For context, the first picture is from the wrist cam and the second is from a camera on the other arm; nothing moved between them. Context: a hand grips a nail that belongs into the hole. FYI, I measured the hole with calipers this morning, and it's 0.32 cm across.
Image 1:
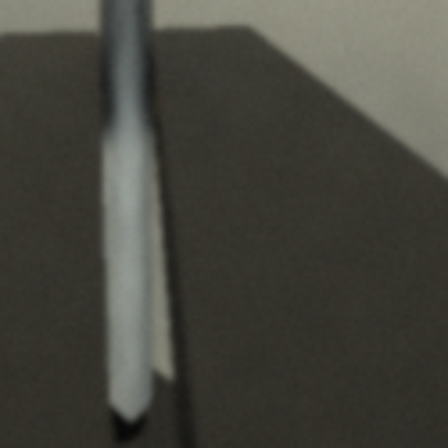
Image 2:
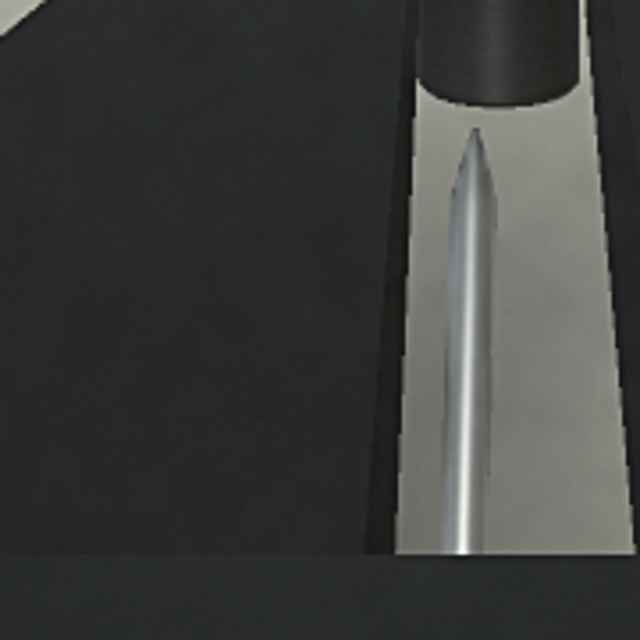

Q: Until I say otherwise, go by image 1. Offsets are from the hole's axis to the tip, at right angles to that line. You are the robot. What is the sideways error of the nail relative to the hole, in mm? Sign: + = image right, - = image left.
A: +0.7 mm

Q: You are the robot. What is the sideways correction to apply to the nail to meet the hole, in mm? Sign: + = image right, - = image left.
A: -0.7 mm

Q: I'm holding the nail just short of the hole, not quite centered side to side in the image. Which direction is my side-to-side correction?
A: Leftward.

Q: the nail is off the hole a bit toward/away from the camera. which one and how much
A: toward, 1.0 mm

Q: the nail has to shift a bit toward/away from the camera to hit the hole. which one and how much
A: away, 1.0 mm

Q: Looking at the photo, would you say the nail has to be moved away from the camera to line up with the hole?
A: Yes

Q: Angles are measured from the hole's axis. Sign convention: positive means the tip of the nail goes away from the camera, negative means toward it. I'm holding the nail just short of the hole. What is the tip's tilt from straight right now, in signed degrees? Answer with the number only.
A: 2
